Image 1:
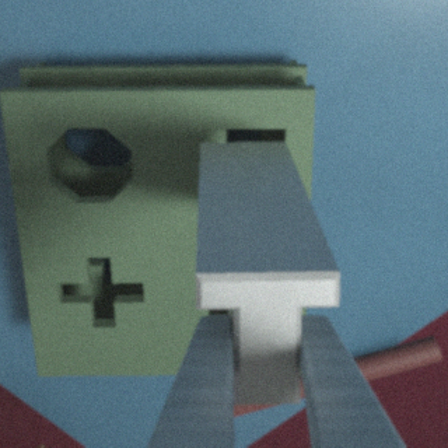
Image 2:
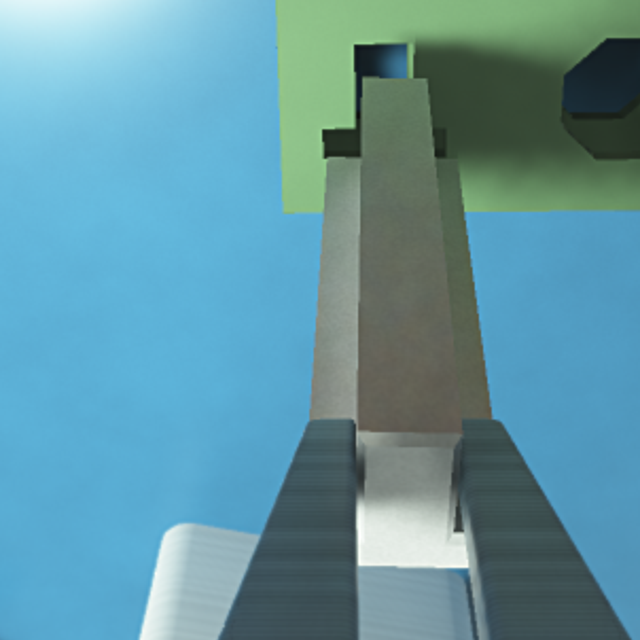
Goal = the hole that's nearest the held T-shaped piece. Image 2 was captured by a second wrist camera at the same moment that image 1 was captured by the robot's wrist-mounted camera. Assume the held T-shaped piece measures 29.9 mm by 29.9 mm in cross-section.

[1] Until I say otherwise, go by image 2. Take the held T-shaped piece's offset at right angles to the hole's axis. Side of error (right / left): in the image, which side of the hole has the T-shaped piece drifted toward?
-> Right

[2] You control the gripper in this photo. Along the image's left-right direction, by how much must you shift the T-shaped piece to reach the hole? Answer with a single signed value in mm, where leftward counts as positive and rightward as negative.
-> +1 mm

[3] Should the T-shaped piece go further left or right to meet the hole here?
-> left

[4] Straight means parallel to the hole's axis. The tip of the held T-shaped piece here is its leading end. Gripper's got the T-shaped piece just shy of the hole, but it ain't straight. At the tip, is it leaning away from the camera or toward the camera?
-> Toward

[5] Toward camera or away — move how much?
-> 1 mm toward the camera.

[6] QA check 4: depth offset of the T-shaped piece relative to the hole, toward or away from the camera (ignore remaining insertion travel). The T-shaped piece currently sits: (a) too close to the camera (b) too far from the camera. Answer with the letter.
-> b

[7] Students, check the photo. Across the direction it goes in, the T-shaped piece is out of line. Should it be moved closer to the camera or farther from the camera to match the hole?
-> Closer

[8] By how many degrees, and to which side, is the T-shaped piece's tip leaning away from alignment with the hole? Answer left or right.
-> 3 degrees, right
